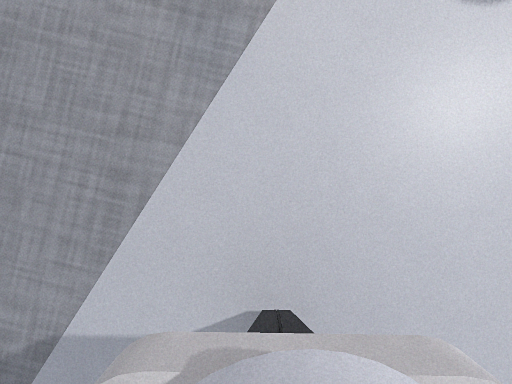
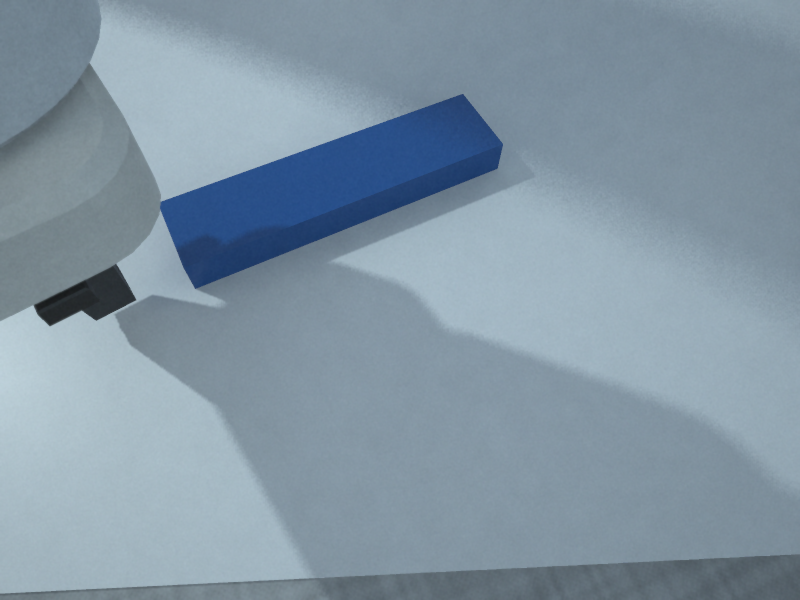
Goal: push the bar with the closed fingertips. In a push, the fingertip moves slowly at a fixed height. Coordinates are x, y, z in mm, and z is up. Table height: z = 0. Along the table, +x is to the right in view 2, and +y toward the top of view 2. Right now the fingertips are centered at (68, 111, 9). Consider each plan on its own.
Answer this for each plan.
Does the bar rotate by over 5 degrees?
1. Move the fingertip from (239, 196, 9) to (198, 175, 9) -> No
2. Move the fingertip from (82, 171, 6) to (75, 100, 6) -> Yes
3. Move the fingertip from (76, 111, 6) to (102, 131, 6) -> No
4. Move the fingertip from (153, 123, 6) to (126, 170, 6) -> Yes
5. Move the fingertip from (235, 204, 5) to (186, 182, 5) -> No
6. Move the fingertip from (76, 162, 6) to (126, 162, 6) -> Yes
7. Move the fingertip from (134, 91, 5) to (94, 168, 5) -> Yes
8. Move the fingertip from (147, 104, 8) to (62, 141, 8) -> Yes
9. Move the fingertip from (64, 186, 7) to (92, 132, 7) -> Yes
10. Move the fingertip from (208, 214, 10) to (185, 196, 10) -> No
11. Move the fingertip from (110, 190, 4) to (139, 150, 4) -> Yes
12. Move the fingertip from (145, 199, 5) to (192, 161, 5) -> Yes
